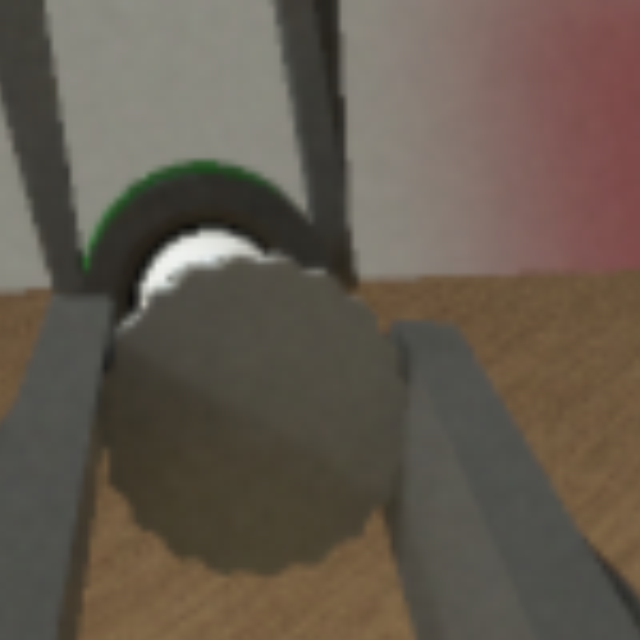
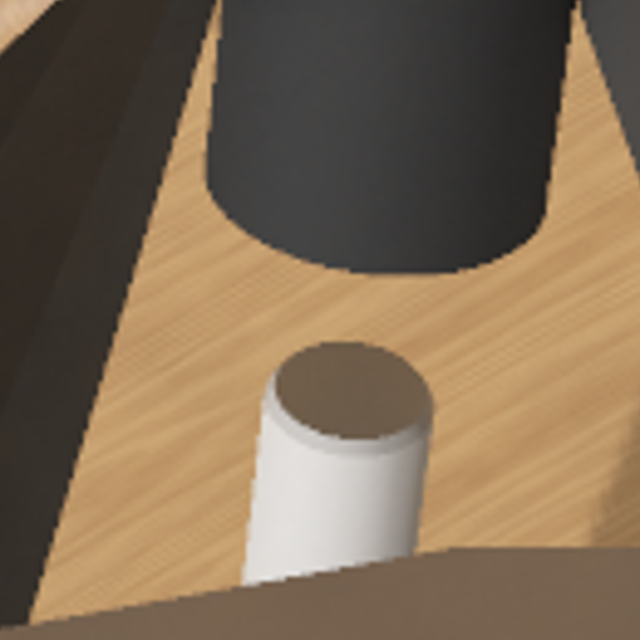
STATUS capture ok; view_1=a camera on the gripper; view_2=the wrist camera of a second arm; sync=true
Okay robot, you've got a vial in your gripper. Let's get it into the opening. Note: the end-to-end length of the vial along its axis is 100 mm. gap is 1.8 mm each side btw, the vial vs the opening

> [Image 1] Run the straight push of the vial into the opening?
Yes. It's lined up and straight, so push it straight in.
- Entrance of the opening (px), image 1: (210,303)
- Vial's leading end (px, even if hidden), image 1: (212,304)
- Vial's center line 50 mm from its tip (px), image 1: (227,344)
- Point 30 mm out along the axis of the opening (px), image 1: (217,323)
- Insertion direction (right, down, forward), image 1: [-0.04, 0.10, 0.99]
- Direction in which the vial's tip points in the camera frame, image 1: [-0.04, 0.10, 0.99]
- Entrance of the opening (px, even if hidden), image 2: (376,177)
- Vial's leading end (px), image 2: (351,388)
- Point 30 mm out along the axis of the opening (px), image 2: (336,505)
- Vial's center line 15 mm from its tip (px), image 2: (331,549)
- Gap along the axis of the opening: 18.3 mm
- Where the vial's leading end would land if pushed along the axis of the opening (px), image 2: (376,184)
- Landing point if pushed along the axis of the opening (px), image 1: (208,293)
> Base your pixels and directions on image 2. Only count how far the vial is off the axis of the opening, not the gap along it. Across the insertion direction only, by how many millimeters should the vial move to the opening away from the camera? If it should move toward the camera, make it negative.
+1.1 mm
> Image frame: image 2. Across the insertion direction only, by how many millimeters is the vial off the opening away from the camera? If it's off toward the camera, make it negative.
-1.1 mm
